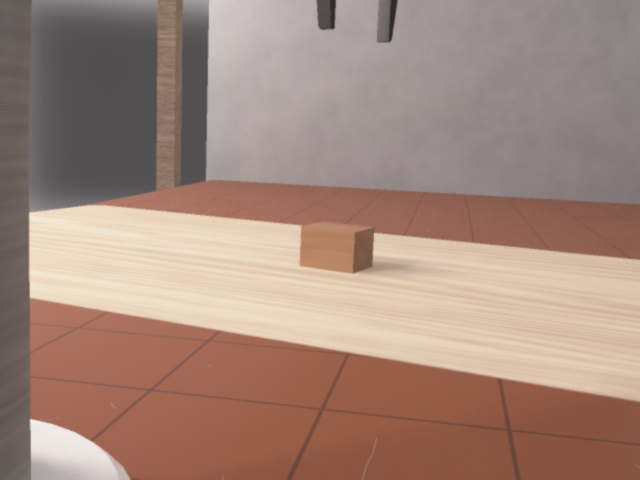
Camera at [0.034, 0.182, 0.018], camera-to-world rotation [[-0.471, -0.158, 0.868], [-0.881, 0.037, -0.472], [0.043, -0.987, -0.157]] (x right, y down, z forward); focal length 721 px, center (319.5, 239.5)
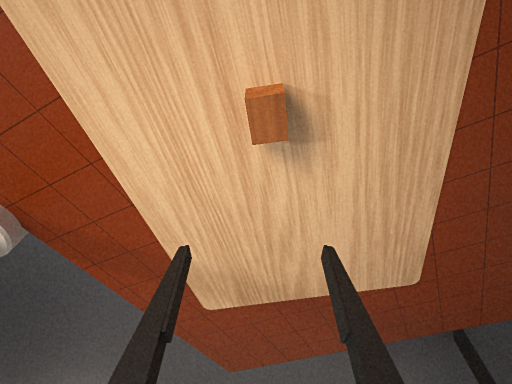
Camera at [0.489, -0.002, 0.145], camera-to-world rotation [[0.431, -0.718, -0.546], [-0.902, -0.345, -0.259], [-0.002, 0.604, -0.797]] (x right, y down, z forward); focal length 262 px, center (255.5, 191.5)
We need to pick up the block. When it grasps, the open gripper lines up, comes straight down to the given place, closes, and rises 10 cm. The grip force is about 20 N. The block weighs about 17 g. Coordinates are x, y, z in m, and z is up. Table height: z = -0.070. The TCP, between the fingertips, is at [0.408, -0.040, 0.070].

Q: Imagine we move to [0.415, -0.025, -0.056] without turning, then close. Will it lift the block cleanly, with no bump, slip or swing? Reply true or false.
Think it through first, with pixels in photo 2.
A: Open fingertips: [206, 114] and [278, 115]
Their height above the table: 0.014 m
Way in: a finger hits the block at [281, 115].
Answer: false
